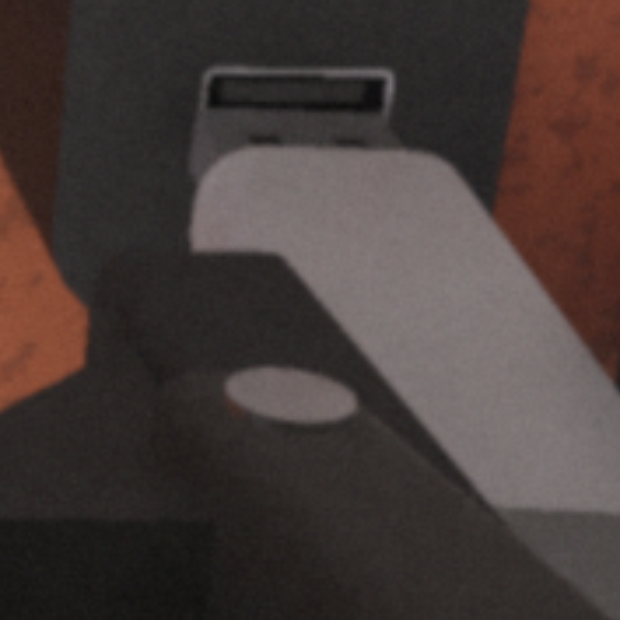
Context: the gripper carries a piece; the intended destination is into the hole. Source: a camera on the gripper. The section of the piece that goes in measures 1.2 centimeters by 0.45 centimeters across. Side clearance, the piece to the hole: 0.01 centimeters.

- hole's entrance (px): (294, 107)
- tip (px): (284, 140)
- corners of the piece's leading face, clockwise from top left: (196, 105), (382, 112), (370, 175), (188, 168)
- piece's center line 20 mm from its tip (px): (356, 274)
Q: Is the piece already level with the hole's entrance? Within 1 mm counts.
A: no
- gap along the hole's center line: 3.6 mm
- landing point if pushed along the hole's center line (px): (268, 125)
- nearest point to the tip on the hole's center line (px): (310, 122)
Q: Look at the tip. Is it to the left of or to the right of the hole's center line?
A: left
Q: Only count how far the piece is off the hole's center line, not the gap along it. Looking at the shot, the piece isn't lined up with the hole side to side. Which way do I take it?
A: Right
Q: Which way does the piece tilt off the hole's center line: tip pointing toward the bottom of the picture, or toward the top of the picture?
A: up
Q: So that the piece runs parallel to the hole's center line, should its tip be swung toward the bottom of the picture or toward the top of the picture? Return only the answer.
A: down
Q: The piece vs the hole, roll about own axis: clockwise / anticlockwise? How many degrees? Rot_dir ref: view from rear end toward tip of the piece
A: 0°
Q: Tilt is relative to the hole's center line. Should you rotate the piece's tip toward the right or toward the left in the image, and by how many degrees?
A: Toward the left, 5°
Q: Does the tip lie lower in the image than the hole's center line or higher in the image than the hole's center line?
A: lower
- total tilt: 7°
